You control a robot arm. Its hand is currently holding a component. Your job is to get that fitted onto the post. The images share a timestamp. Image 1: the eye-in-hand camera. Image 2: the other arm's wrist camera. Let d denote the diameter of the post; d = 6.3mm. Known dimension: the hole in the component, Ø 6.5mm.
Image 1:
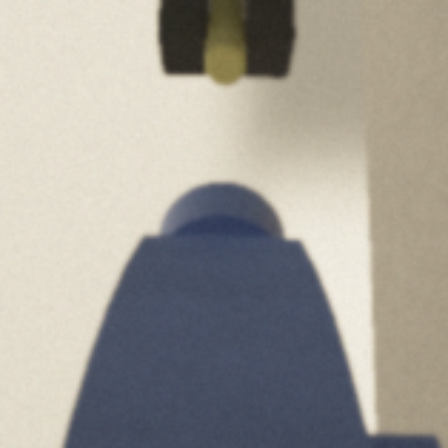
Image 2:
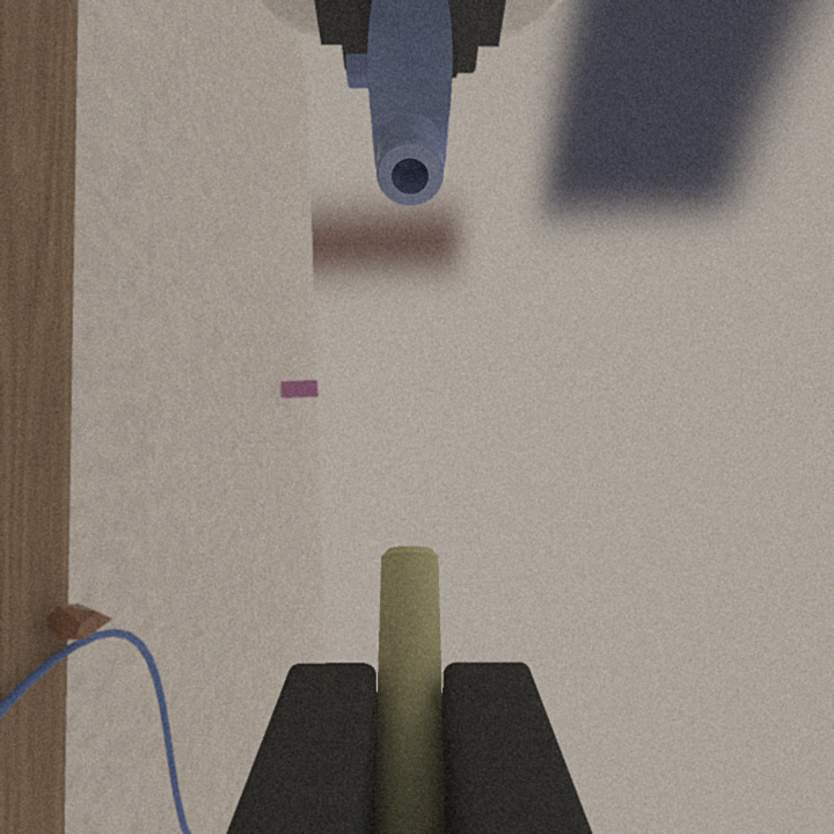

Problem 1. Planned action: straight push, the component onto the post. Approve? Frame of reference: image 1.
Yes. It's lined up and straight, so slide it straight on.
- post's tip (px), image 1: (225, 67)
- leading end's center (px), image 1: (221, 240)
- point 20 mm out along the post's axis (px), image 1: (224, 105)
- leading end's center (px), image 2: (410, 176)
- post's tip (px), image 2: (409, 549)
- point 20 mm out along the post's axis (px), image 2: (409, 391)
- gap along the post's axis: 62.8 mm
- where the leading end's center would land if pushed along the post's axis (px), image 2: (409, 549)
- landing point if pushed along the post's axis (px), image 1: (225, 67)
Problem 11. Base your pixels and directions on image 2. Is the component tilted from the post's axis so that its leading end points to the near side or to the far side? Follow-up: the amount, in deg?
0°
